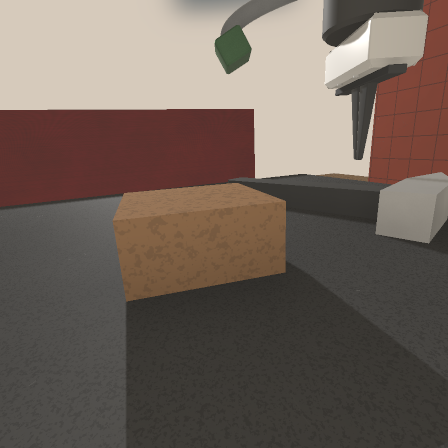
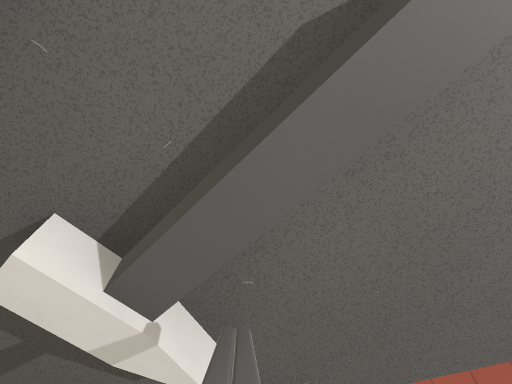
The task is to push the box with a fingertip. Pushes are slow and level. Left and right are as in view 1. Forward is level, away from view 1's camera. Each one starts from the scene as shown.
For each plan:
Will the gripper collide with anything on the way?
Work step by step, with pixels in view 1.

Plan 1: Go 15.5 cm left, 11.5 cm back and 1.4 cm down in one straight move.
Path of the gripper's tip: (357, 159) to (178, 210)
Height above the table: 4.4 cm to 3.0 cm
After 13.9 cm, a finger hits the box at (246, 186).
Answer: Yes.

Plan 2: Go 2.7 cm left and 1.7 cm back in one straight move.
Path of the gripper's tip: (357, 159) to (336, 162)
Height above the table: 4.4 cm to 4.4 cm
Nothing is in the way.
Answer: No.

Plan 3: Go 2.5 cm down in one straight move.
Path of the gripper's tip: (357, 159) to (355, 186)
Height above the table: 4.4 cm to 1.9 cm
Nothing is in the way.
Answer: No.
